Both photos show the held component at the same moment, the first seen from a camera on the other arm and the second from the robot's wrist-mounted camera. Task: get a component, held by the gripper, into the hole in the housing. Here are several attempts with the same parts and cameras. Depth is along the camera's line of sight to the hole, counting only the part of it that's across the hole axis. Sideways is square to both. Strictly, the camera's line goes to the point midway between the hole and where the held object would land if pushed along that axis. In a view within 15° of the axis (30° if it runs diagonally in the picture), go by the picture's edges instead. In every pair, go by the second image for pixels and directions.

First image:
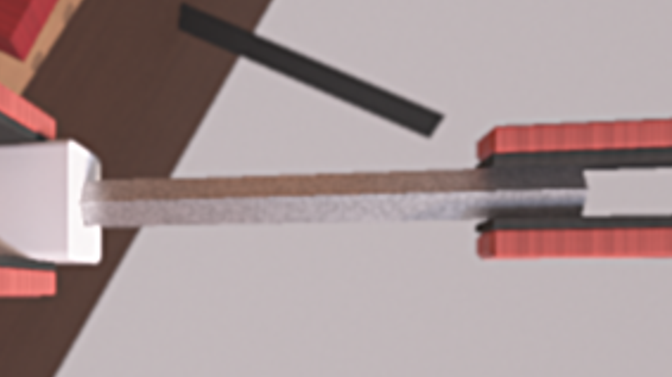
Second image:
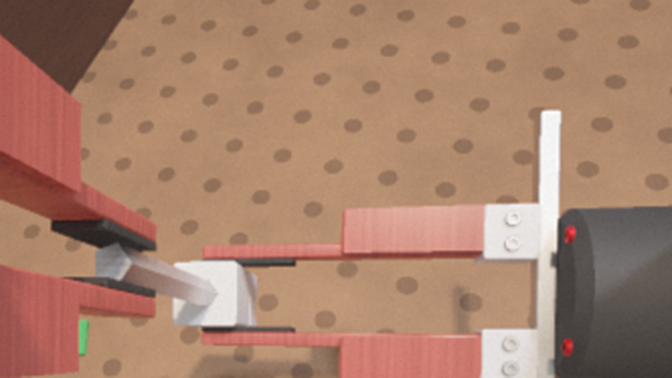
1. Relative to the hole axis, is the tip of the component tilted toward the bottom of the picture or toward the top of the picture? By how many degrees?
0 degrees
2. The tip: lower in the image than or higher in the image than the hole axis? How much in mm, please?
0.0 mm
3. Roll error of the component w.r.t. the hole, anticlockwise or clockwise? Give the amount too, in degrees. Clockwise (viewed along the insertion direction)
0 degrees
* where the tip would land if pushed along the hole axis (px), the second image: (204, 293)

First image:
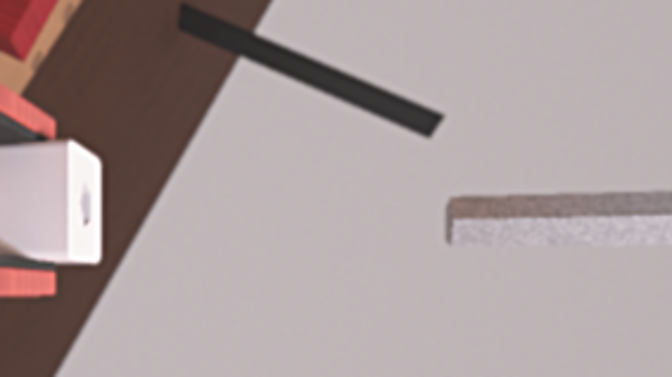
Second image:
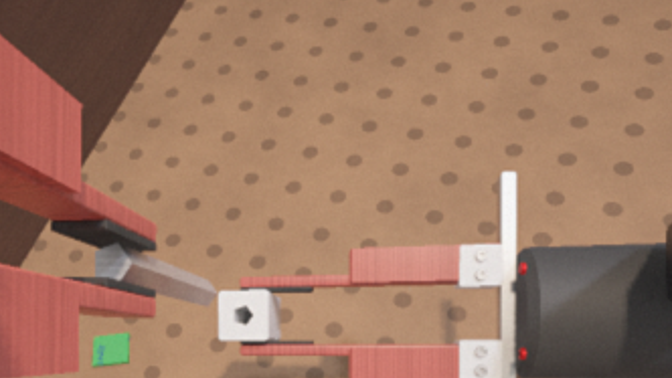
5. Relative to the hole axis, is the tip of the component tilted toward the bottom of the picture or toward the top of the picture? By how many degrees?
0 degrees
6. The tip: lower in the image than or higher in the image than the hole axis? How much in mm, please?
higher, 4.7 mm
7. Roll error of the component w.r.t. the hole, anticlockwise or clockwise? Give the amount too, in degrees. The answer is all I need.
clockwise, 1 degree
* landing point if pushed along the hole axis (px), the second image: (239, 305)

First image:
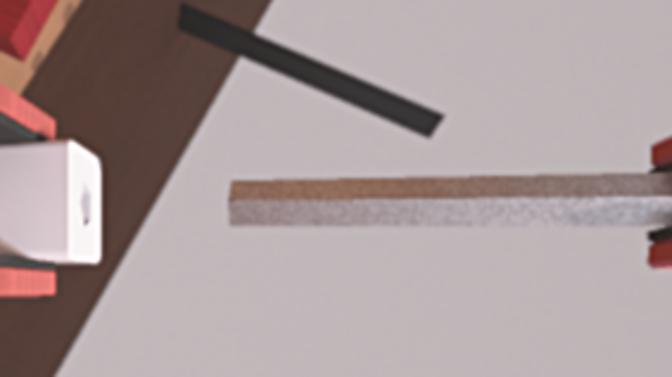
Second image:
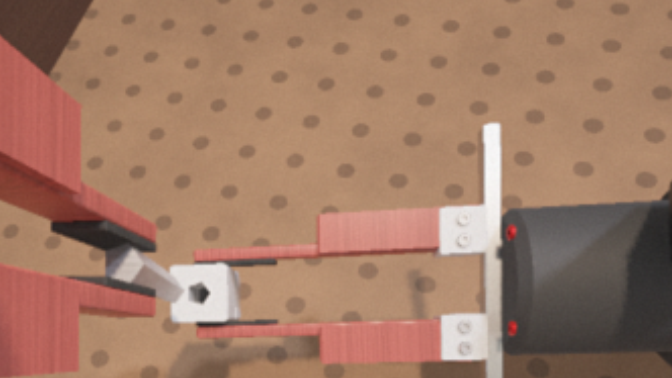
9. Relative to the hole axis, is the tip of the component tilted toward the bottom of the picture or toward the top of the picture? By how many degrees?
down, 2 degrees
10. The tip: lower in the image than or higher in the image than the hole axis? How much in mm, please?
0.0 mm
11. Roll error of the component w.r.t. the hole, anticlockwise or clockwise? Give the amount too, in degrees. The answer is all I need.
clockwise, 2 degrees
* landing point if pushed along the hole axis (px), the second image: (186, 293)

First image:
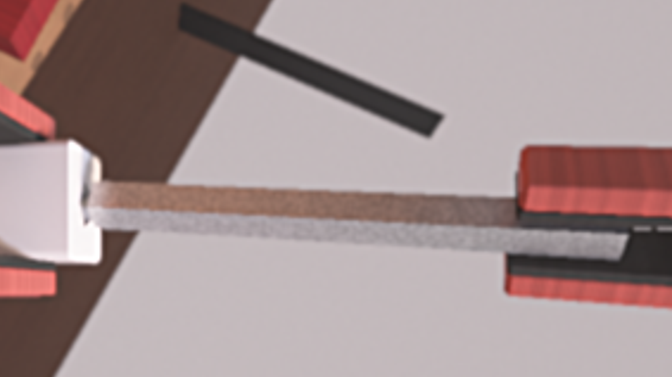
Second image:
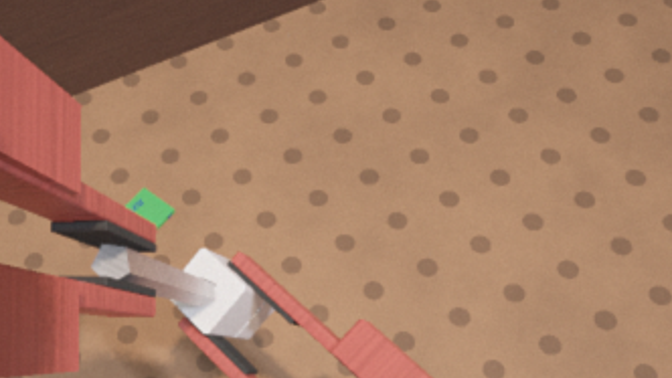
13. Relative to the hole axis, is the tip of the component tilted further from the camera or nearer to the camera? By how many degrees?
further, 10 degrees
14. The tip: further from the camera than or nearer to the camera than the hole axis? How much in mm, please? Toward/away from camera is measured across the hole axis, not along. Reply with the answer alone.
nearer, 1.6 mm
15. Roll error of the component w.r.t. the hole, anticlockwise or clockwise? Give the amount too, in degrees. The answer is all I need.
anticlockwise, 15 degrees
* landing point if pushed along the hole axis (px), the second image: (207, 294)

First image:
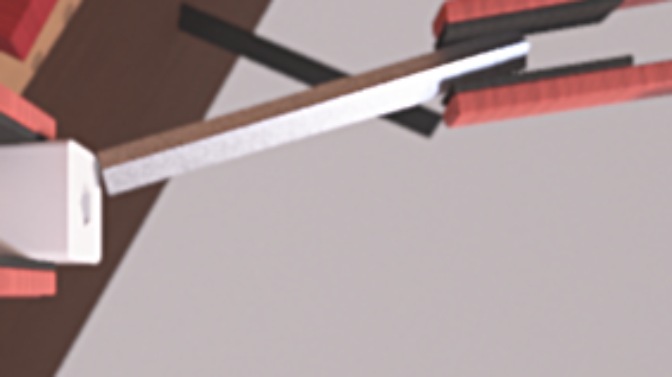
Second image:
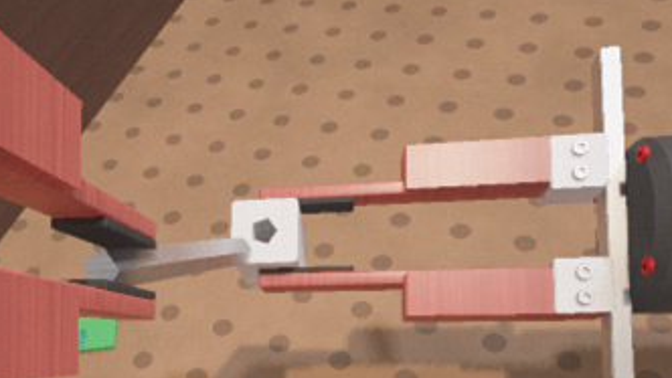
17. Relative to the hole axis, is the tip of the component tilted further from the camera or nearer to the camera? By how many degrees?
further, 9 degrees
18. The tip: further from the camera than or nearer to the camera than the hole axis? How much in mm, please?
nearer, 2.2 mm
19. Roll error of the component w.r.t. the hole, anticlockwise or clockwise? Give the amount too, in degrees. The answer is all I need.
clockwise, 1 degree
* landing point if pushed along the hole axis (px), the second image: (240, 251)

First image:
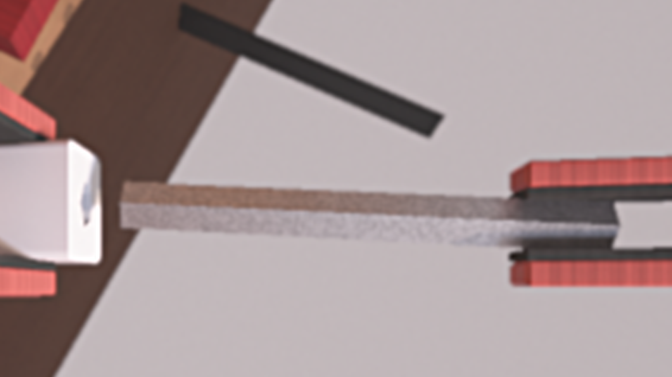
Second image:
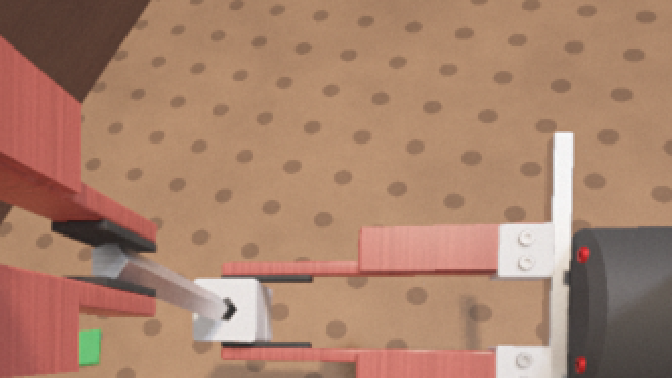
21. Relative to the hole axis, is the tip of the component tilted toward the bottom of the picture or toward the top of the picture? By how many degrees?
down, 4 degrees
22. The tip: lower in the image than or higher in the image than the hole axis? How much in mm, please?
higher, 0.1 mm
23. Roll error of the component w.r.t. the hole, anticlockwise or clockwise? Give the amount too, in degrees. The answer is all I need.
0 degrees
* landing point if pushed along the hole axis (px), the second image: (218, 309)
